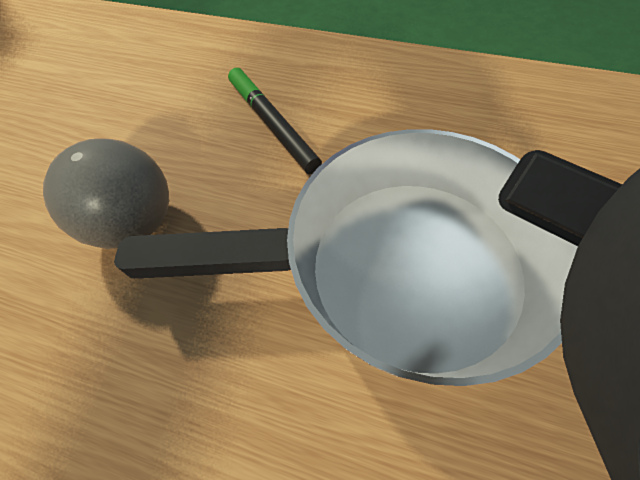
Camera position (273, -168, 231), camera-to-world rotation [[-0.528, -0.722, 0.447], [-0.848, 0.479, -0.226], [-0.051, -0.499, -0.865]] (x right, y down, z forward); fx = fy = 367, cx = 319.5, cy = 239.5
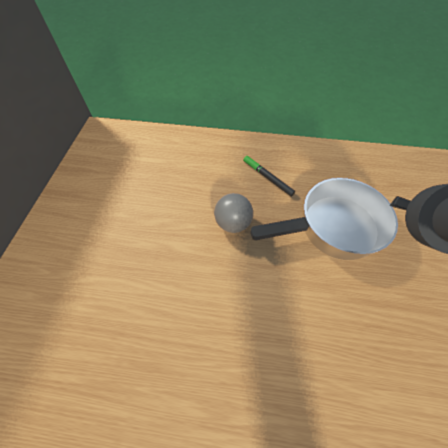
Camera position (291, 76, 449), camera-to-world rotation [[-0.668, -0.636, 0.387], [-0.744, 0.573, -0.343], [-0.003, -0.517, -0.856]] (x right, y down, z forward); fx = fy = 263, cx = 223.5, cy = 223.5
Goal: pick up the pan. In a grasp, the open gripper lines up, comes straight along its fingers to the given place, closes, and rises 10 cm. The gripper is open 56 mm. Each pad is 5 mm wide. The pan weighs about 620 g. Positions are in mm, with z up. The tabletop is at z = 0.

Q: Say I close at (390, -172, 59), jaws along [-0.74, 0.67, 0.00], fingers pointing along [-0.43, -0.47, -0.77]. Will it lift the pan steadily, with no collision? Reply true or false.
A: false
